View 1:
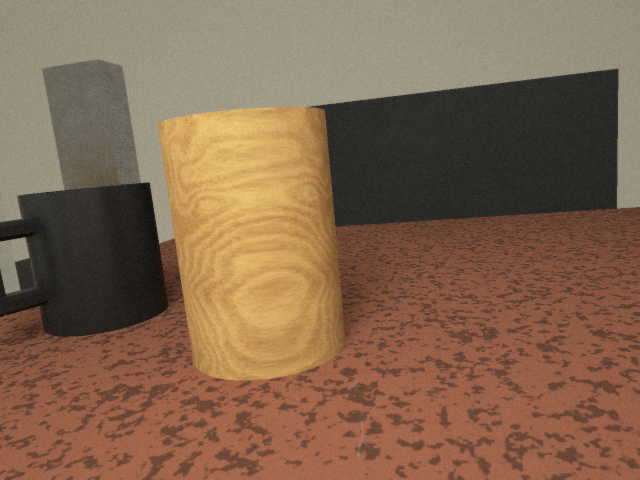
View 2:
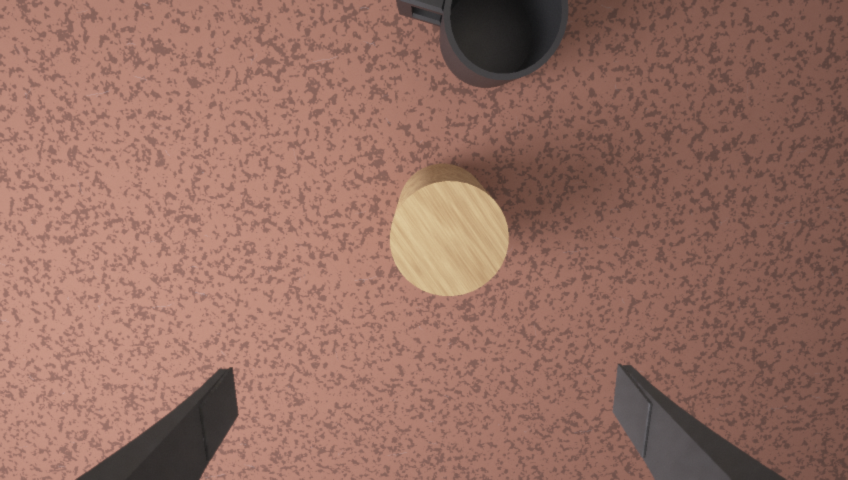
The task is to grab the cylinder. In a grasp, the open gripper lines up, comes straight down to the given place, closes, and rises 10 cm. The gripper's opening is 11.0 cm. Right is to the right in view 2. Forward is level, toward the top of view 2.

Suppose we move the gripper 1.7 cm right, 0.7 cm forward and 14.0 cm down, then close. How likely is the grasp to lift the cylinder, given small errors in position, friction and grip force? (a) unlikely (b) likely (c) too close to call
b

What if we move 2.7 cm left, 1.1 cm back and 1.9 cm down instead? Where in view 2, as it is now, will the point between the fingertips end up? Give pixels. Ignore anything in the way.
[343, 387]

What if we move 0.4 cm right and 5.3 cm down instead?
[435, 314]

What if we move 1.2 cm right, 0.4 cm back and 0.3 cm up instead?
[465, 407]

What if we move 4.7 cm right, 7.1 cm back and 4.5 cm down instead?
[535, 478]
